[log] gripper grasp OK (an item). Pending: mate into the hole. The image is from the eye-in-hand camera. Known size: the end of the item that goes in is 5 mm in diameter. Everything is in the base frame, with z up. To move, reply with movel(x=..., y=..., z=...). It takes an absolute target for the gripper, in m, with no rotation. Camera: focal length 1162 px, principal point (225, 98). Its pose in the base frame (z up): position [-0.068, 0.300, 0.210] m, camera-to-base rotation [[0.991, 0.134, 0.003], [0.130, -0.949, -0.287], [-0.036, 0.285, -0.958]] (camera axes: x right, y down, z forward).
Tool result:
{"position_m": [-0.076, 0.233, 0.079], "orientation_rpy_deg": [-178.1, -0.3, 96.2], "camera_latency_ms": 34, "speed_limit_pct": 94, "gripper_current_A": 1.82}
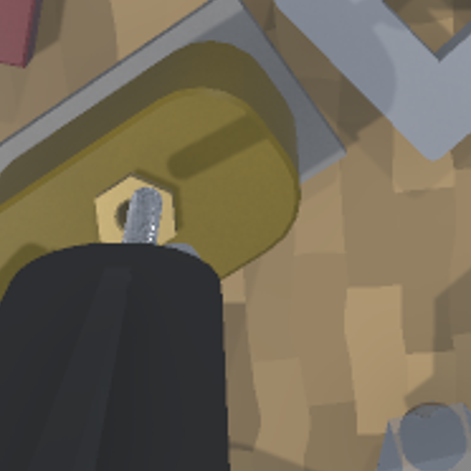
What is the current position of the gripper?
[-0.076, 0.233, 0.079]
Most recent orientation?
[-178.1, -0.3, 96.2]
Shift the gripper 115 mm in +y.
movel(x=-0.076, y=0.348, z=0.079)
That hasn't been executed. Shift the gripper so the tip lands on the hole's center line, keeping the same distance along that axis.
movel(x=-0.078, y=0.227, z=0.079)
